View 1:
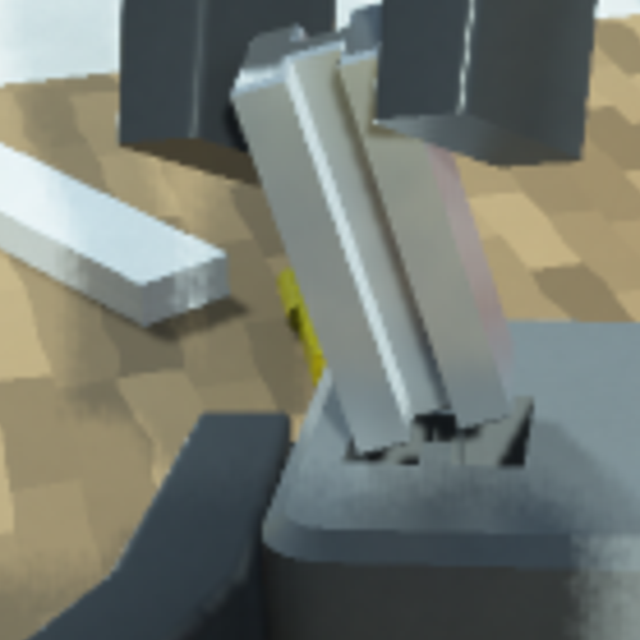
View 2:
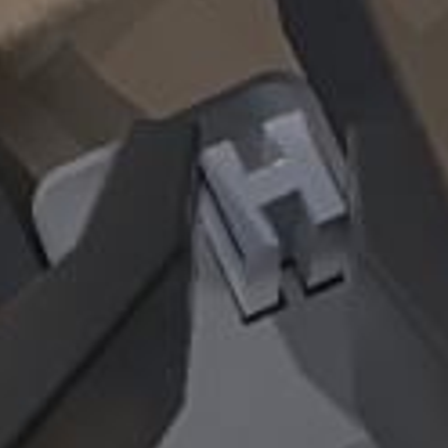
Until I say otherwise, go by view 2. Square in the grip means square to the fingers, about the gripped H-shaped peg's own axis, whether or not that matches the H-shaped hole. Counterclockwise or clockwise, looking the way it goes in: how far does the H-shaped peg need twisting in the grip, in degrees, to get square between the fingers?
clockwise, 26.2 degrees

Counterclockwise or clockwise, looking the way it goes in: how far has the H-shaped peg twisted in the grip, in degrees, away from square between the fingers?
counterclockwise, 26.2 degrees

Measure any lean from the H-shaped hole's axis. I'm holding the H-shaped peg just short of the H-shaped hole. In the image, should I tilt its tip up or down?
Up

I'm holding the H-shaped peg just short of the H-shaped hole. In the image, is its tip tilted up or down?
Down

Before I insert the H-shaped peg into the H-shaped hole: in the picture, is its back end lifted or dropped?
Lifted

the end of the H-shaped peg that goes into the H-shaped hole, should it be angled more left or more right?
right

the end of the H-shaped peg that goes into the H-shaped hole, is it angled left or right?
left
